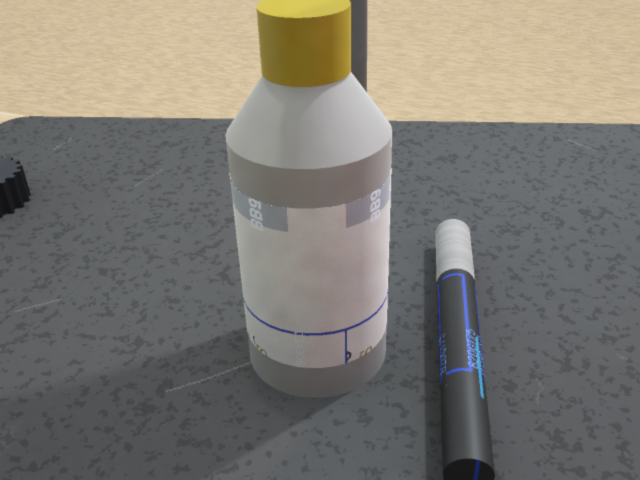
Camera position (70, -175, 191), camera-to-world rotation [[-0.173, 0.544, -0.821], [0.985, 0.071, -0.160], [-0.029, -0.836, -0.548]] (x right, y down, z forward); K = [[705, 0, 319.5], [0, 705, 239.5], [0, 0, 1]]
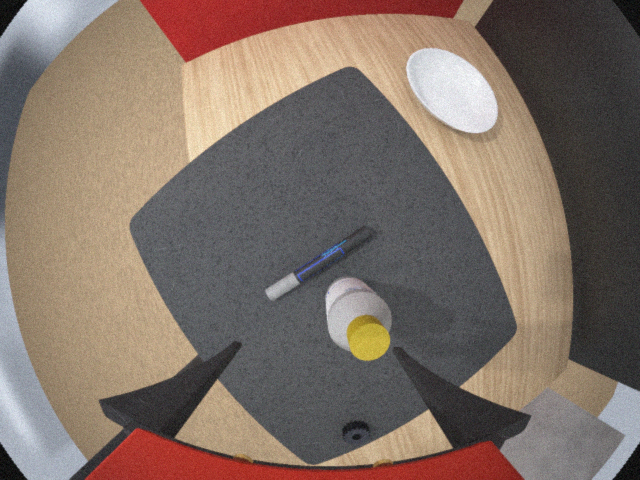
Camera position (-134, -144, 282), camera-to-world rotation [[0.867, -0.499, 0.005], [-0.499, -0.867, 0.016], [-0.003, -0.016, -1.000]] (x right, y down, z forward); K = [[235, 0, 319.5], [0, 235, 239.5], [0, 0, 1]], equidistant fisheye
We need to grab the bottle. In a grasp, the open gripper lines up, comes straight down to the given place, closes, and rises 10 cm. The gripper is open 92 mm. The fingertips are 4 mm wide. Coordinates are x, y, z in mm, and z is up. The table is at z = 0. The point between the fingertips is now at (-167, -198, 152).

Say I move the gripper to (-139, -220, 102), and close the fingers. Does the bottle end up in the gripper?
Yes.
